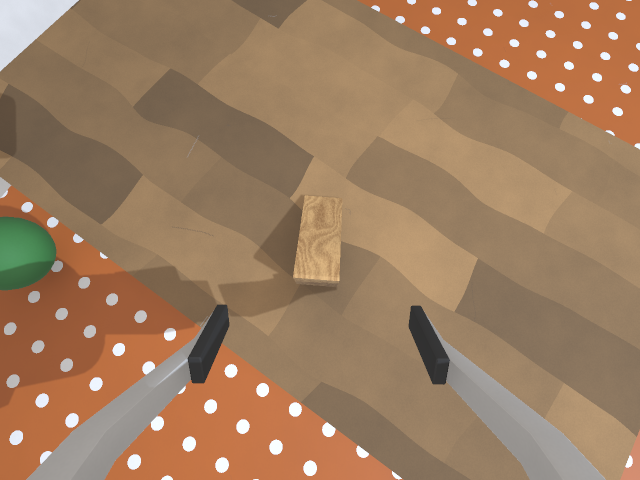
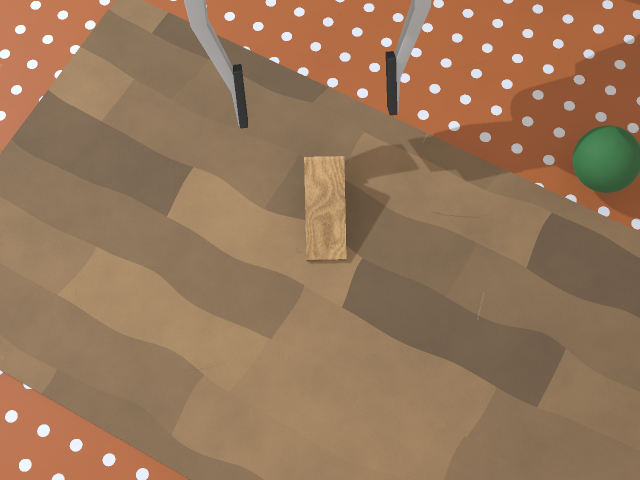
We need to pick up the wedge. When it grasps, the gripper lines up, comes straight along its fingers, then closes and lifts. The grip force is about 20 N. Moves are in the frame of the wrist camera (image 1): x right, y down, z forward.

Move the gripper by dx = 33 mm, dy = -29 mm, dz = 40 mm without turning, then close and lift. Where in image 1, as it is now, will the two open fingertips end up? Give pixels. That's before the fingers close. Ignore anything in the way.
(301, 253) and (445, 254)

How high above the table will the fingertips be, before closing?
13 mm

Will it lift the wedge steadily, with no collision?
No.

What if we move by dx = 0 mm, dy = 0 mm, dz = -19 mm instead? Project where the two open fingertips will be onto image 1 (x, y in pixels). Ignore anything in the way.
(216, 325) and (421, 326)
